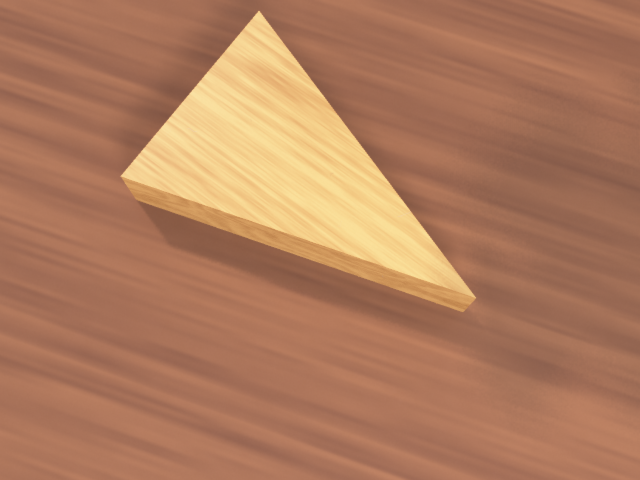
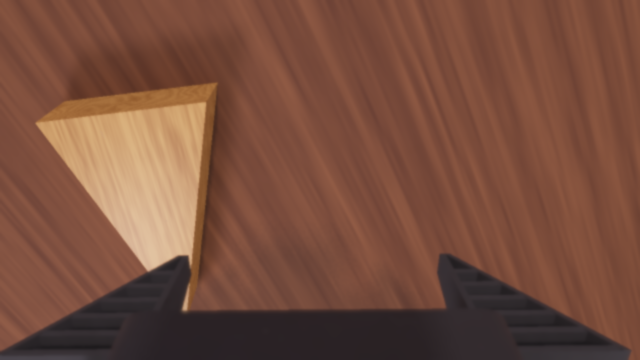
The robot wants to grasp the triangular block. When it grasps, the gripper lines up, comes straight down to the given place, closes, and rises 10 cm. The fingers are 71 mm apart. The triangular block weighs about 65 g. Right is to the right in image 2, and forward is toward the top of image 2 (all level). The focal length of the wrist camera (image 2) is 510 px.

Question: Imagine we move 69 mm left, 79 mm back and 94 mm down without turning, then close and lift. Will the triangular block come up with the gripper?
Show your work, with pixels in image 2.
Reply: Open fingertips: (114, 279) and (251, 278)
Their height above the table: 11 mm
Way in: clear.
The fingers overlap it by 16 mm from their tips.
Width at the pads: 12 mm
Once gripped, the pads press on it about 20° from head-on.
Weight: about 65 g
Center of mass: (154, 178), 60 mm horizontally from the middle of where it's gripped
The pads can hold that.
Answer: Yes.

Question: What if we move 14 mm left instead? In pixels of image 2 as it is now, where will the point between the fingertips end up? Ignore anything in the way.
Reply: (265, 264)

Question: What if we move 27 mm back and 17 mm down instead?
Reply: (314, 297)

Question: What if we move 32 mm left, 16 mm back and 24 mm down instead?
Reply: (222, 261)
